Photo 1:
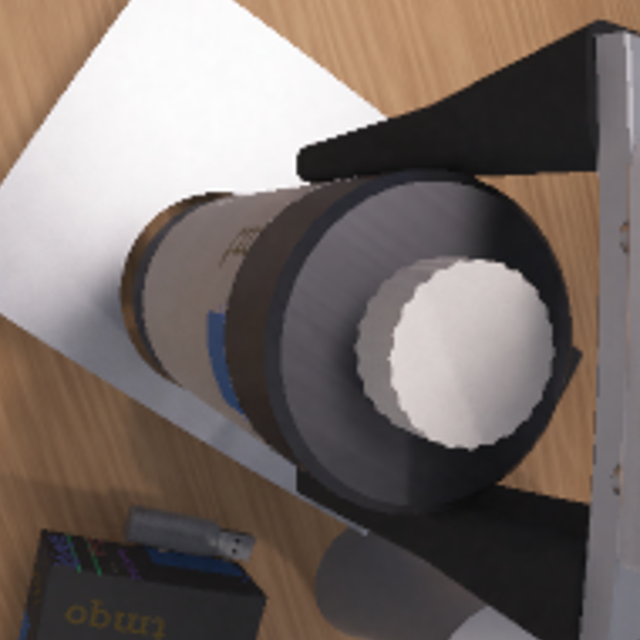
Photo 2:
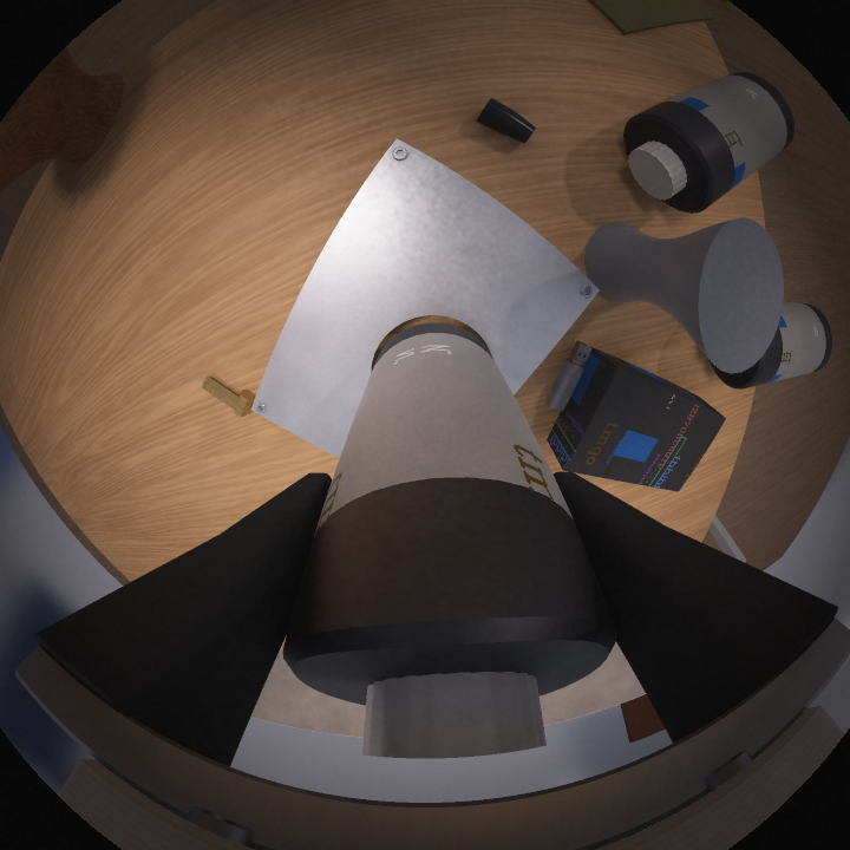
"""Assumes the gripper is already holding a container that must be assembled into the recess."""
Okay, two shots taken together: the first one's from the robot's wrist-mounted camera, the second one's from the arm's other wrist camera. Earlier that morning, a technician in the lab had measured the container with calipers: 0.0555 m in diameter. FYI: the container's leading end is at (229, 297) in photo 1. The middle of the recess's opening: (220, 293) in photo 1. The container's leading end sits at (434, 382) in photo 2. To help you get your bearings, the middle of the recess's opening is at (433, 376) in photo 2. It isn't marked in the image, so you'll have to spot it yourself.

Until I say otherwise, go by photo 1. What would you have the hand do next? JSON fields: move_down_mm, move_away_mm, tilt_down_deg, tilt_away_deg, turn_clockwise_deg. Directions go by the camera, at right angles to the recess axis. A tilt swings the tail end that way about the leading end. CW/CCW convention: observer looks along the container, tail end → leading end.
{"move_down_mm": -0.5, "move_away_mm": -0.6, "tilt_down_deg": 0, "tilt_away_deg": 0, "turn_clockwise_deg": 0}
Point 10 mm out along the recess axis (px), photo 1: (230, 295)
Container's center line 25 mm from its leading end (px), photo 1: (256, 304)
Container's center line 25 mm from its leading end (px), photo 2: (436, 408)
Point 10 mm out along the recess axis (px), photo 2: (433, 385)
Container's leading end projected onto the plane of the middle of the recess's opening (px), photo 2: (434, 375)
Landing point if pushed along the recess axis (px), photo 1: (222, 295)

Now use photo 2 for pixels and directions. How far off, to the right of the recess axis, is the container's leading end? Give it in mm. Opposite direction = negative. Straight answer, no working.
0.7
